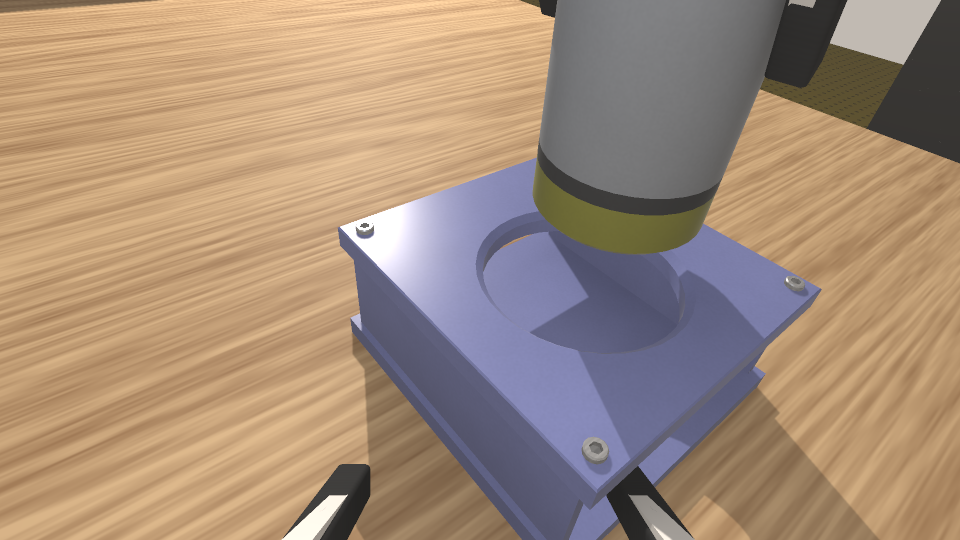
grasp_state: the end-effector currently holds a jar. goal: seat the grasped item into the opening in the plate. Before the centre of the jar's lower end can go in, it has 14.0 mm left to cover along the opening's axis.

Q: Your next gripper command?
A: Tilt the jar's upper end 2.5 deg away from the camera, pivoting on its leading end. Shift the jar 12 mm towards the camera. Then push it straight in.
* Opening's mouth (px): (584, 270)
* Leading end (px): (614, 205)
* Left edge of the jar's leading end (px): (541, 188)
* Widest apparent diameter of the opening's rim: 208 px
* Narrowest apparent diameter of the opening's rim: 127 px
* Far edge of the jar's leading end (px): (624, 168)
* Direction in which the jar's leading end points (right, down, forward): [-0.05, 0.74, 0.67]
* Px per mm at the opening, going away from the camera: 2.3
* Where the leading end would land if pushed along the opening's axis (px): (603, 246)
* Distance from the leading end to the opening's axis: 13 mm
